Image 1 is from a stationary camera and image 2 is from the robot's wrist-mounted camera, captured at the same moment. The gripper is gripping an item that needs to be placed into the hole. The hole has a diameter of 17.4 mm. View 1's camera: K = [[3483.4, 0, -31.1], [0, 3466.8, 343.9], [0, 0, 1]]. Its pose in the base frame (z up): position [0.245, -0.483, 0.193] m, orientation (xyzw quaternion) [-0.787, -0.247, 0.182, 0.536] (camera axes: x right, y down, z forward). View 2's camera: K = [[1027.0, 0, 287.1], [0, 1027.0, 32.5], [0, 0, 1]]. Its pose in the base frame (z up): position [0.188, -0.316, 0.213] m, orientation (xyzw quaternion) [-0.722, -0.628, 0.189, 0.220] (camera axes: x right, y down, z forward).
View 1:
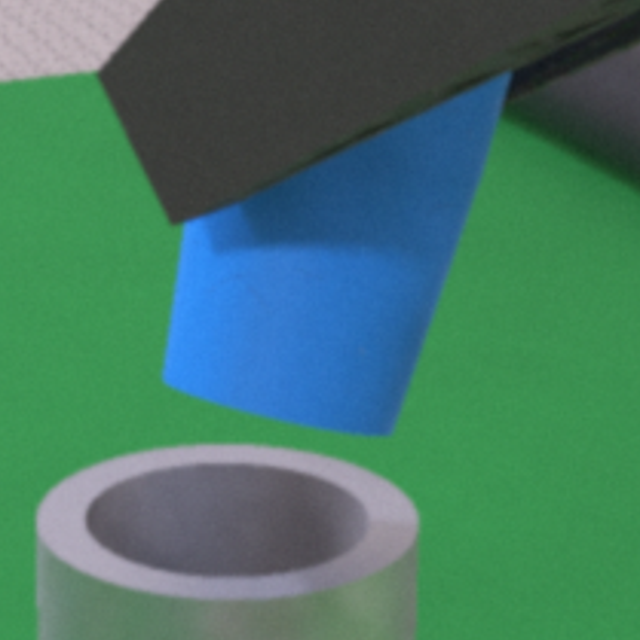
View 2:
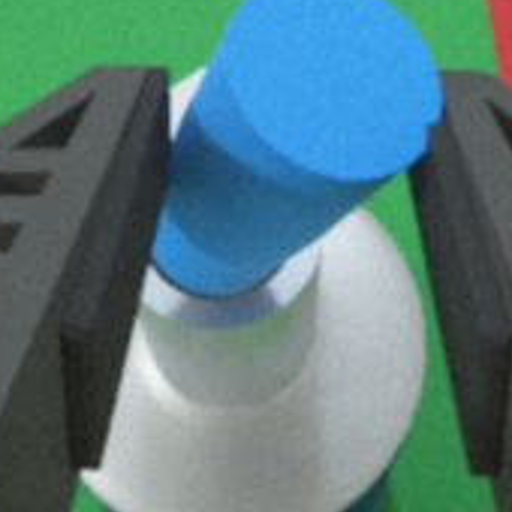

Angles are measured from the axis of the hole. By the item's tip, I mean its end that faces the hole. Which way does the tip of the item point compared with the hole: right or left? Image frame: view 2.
Left
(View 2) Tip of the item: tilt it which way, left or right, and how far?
19.9° to the right
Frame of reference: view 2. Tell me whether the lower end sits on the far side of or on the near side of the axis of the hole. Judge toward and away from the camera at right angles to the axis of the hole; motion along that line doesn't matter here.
near side
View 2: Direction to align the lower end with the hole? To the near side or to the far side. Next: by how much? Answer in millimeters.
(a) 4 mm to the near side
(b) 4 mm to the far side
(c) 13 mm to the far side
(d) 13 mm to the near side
b
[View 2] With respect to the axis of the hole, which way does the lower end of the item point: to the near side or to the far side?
far side
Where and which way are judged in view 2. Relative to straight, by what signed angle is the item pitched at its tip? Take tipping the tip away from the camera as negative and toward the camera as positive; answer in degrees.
-3.8°
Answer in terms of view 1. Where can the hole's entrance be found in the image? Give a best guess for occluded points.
(226, 518)
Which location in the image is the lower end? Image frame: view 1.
(277, 405)
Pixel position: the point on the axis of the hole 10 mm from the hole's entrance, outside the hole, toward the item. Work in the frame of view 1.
(227, 366)
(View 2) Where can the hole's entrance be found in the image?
(219, 224)
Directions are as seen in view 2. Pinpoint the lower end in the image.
(211, 227)
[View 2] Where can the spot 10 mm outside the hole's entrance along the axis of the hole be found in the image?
(214, 185)
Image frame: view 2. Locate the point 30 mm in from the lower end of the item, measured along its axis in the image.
(322, 89)
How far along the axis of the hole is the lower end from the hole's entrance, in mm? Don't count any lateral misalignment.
9 mm
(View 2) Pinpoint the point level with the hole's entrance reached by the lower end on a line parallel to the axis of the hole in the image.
(216, 259)
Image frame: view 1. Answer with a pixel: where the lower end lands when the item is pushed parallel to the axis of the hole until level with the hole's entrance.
(276, 536)
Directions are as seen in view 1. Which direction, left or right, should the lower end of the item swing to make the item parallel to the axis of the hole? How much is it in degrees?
right, 12.9°
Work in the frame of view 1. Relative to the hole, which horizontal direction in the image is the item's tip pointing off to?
Left
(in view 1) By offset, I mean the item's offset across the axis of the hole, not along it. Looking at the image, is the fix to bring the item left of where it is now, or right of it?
The fix is to bring it left.
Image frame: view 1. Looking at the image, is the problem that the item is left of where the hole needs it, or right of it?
It's right of it.
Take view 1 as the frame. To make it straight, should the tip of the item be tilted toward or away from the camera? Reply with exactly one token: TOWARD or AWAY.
AWAY
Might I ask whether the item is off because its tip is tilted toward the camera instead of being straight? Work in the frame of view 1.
Yes
